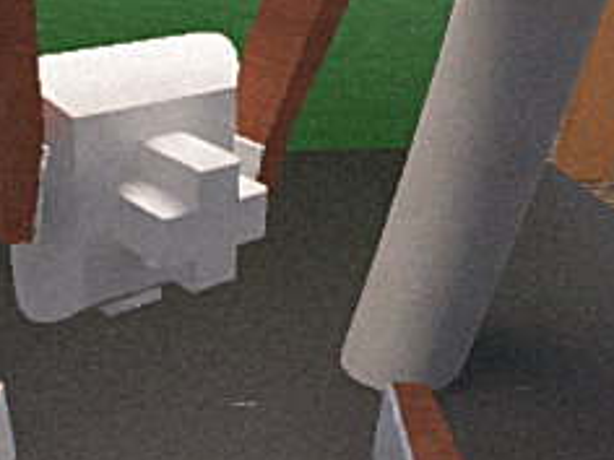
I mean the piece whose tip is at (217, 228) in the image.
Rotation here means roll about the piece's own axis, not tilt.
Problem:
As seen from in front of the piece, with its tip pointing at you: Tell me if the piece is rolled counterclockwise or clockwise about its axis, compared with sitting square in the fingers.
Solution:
Counterclockwise
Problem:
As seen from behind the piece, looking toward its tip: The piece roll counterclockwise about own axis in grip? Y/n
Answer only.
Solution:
No
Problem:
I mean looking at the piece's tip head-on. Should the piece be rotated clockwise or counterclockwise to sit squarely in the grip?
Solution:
Clockwise
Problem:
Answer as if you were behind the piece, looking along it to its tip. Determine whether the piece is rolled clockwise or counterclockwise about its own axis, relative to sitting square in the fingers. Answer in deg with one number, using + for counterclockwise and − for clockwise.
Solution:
-12
